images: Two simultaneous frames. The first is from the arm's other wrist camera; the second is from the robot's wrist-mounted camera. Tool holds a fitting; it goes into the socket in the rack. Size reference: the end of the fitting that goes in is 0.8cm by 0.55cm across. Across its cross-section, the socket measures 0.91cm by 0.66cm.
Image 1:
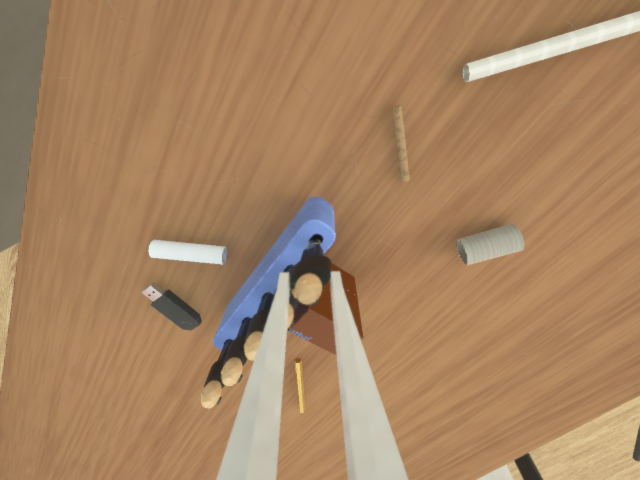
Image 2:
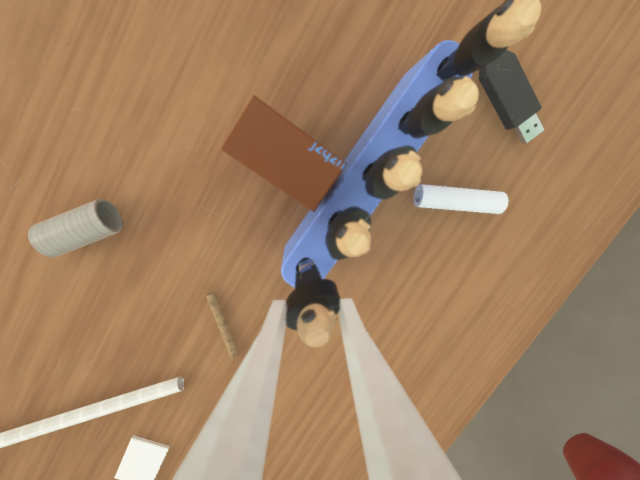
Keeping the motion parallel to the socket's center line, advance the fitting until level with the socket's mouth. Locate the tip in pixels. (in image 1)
[314, 242]
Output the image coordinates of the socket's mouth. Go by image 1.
[315, 240]
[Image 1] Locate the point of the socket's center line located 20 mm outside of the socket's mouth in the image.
[314, 259]
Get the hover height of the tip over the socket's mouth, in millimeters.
1 mm
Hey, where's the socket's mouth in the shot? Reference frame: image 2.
[304, 266]
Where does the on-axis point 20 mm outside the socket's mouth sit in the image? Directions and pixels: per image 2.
[306, 281]
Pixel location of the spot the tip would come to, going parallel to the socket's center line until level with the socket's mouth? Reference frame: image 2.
[306, 264]
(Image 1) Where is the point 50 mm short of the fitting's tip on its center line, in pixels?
[308, 291]
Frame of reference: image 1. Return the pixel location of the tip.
[314, 243]
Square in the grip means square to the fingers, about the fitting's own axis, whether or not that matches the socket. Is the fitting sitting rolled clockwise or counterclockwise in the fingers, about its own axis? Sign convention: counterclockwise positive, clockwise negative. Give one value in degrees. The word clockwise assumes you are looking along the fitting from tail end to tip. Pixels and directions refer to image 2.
25
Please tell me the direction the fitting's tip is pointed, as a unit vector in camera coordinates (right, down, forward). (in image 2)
[-0.10, -0.33, 0.94]
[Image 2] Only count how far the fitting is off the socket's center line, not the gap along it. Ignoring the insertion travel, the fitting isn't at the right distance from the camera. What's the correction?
Move it farther from the camera.
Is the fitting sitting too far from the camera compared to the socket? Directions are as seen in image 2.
No
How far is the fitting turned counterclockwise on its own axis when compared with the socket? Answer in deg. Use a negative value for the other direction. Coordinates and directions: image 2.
-29
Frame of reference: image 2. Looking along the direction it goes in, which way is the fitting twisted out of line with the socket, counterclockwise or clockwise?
It's twisted 29° clockwise out of line.
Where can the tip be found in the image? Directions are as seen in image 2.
[306, 264]
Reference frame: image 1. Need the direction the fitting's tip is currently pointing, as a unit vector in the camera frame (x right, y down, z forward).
[0.03, -0.39, 0.92]
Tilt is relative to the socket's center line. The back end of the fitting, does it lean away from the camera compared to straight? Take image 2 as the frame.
Yes
